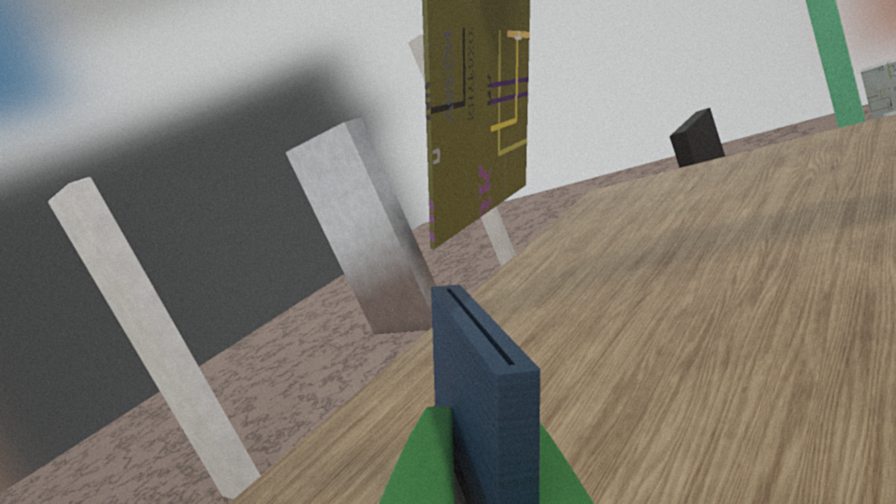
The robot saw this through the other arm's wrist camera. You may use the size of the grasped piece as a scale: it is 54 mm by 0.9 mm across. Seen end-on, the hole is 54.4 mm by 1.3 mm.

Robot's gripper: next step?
Swing the grasped piece's back end 8° further from the camera, pivoting on its tip. Twist it 37° anticlockwise, as seen from its back end. Shift the grasped piece 3.3 mm to the left and 1.1 mm nearer to the camera. Then slide it straight in.
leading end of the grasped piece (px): [487, 212]
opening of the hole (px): [473, 319]
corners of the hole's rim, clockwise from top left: [446, 289], [451, 289], [514, 362], [507, 363]
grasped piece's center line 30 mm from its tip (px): [487, 67]
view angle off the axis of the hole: 72°
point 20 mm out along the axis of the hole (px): [472, 231]
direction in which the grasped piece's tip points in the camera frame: [0.02, 0.94, 0.33]
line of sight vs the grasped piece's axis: 75°
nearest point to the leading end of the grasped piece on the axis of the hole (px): [471, 213]
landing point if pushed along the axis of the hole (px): [488, 317]
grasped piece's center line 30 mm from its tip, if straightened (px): [485, 68]
